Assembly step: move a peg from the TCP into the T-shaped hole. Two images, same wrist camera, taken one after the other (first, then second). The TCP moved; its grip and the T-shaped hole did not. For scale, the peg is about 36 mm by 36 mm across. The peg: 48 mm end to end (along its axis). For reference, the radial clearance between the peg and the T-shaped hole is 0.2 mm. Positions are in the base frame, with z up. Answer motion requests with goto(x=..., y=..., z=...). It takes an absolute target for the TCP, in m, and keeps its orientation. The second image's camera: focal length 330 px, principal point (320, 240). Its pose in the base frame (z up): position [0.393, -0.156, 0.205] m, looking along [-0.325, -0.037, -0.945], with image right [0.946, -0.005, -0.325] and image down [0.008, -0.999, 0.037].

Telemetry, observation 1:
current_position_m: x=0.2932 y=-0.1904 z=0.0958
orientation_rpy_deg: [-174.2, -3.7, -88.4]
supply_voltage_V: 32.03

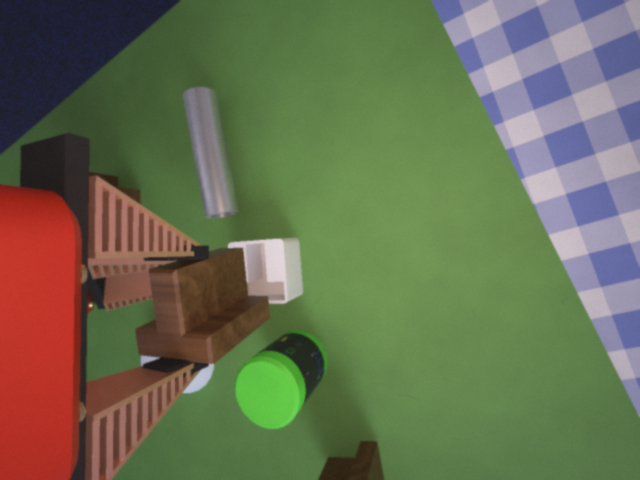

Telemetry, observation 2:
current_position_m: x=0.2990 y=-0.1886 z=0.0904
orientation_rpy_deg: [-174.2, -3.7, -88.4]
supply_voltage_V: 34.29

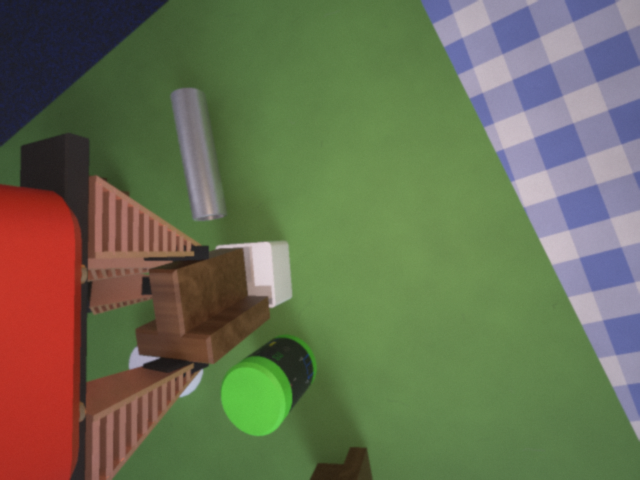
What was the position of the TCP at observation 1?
x=0.2932 y=-0.1904 z=0.0958
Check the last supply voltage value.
34.29 V
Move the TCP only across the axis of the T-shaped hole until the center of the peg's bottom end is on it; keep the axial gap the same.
goto(x=0.2827, y=-0.1909, z=0.0904)
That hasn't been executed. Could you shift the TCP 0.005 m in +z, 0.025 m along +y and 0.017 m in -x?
goto(x=0.2820, y=-0.1636, z=0.0954)
